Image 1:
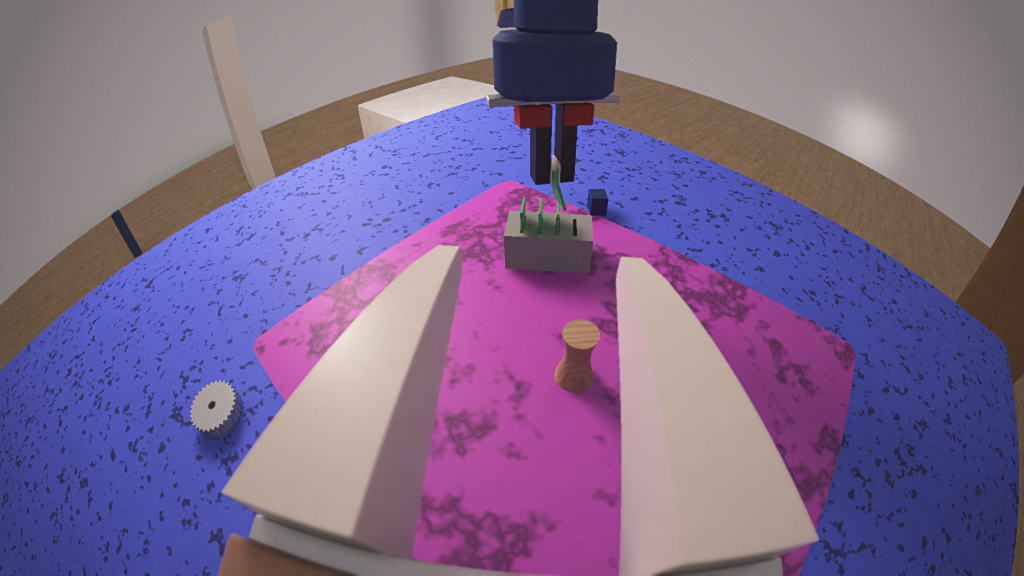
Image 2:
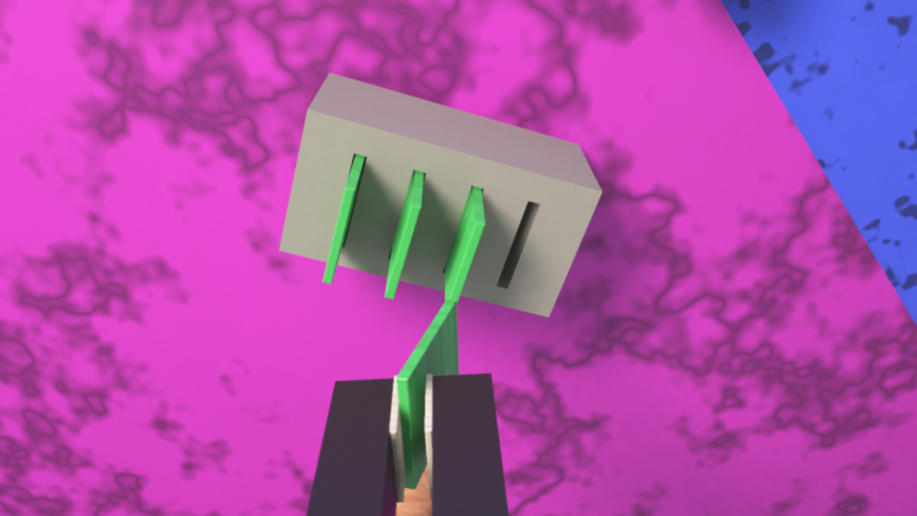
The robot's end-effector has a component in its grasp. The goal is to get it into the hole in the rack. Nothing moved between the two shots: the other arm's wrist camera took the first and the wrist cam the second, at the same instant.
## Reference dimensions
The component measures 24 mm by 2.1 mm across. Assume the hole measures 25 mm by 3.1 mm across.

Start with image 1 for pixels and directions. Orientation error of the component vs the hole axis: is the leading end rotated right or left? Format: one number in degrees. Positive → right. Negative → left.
17

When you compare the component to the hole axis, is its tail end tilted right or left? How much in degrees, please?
Left, 17°

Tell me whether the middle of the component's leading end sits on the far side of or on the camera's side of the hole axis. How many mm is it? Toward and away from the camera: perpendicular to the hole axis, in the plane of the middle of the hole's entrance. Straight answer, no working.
Camera's side, 14.0 mm

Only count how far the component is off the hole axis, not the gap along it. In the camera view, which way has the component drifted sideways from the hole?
To the left

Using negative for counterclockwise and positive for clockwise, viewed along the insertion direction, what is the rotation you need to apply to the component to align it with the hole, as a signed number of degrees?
+19°

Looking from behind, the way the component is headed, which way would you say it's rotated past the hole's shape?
Counterclockwise.
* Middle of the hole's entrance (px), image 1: (574, 227)
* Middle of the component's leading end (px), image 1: (560, 203)
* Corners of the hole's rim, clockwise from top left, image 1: (572, 218), (576, 218), (576, 236), (572, 235)
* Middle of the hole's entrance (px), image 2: (517, 246)
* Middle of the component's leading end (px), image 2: (453, 347)
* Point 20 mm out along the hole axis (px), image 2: (525, 287)
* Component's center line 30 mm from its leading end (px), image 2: (409, 429)
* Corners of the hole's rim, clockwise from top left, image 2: (528, 200), (540, 204), (507, 289), (496, 286)
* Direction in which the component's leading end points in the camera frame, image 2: [0.26, -0.38, 0.89]
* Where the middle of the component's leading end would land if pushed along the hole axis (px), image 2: (452, 278)
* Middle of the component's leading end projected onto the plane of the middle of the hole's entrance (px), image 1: (558, 235)
